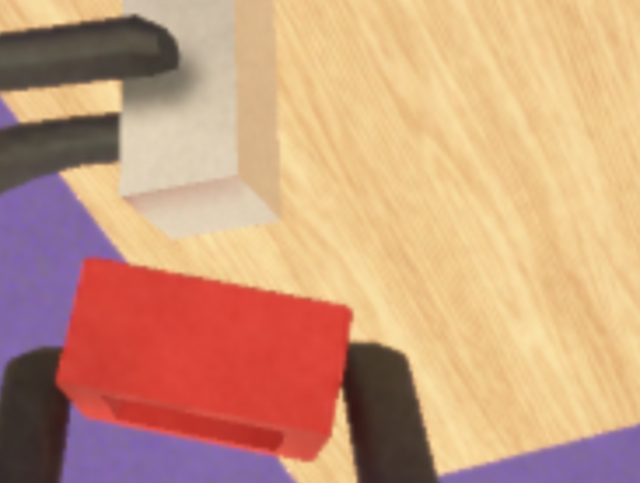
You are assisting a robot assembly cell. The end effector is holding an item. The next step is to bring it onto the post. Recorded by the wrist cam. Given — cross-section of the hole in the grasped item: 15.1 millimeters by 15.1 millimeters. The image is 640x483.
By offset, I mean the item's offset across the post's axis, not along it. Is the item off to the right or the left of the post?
It's off to the right.
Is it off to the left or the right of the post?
right
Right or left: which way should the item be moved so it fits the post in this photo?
left
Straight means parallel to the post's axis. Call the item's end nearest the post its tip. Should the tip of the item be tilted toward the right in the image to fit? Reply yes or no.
no
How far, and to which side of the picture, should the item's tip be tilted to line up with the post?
12° to the left
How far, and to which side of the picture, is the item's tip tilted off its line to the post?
12° to the right
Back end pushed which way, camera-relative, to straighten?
Toward the camera.
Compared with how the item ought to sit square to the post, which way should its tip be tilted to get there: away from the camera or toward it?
Away from the camera
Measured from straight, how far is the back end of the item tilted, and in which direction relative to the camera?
6°, away from the camera
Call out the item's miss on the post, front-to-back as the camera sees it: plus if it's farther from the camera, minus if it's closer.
+2 mm
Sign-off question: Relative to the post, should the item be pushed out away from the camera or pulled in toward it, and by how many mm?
In toward the camera, 2 mm
